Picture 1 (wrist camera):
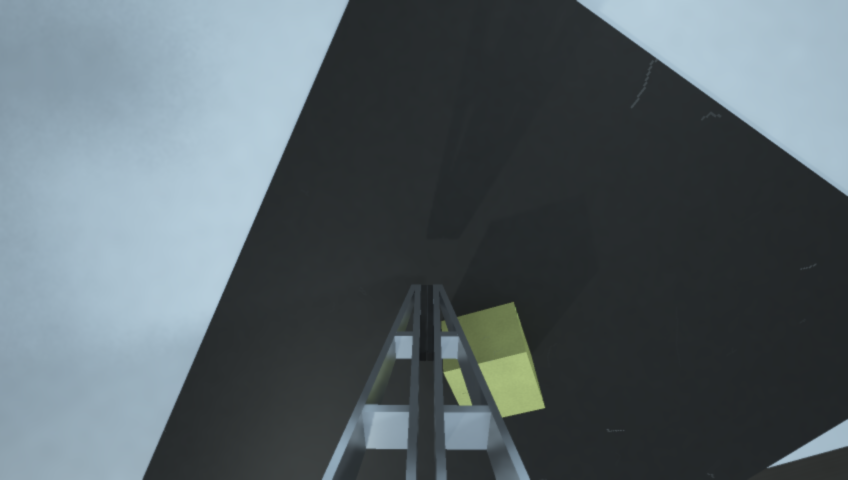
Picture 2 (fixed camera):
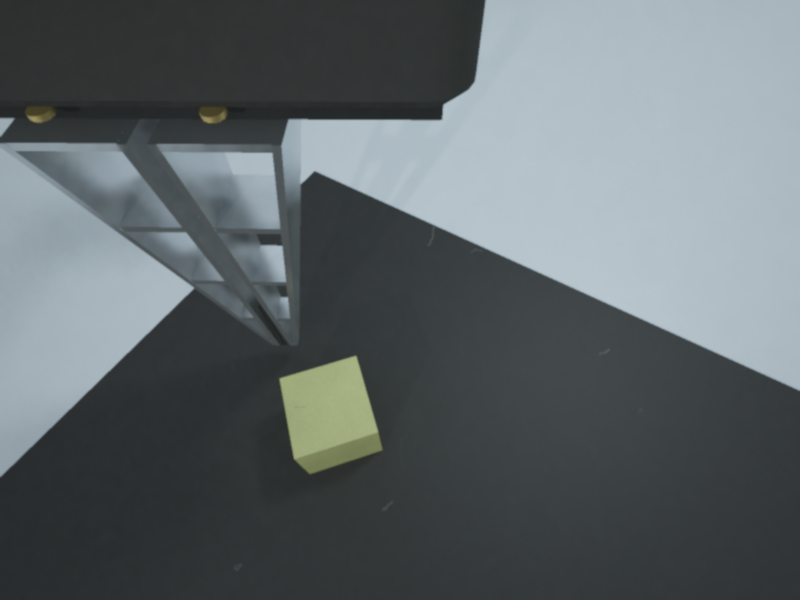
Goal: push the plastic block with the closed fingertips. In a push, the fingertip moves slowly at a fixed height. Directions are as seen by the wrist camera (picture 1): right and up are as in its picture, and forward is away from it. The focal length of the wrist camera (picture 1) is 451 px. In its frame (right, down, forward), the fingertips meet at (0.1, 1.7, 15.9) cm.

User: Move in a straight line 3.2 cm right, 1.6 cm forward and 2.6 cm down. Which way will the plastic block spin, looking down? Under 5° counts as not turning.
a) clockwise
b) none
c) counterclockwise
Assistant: a
